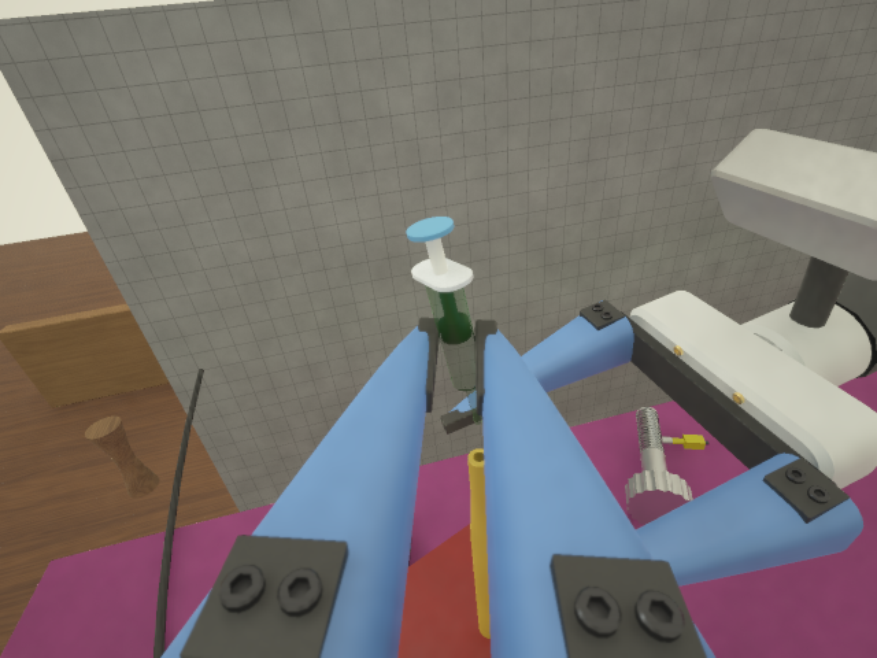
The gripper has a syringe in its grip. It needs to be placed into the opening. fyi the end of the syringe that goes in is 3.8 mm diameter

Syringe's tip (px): (478,422)
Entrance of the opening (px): (479,456)
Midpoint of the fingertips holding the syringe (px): (457,328)
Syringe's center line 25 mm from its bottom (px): (466,375)
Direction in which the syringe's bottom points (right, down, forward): [0.22, 0.80, 0.55]
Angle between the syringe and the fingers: 86°
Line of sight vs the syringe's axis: 44°
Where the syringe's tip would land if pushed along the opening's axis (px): (479,445)

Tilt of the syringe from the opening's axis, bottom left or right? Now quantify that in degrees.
7° right

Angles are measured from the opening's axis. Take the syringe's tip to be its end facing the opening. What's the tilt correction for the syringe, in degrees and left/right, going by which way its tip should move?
7° left

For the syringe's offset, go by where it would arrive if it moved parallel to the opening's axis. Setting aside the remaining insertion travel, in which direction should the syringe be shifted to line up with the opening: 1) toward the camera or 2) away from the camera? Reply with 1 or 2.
1

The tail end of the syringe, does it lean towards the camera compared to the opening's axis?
Yes

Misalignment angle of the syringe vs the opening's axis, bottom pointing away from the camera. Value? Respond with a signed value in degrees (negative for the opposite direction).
2
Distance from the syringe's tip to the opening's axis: 6 mm
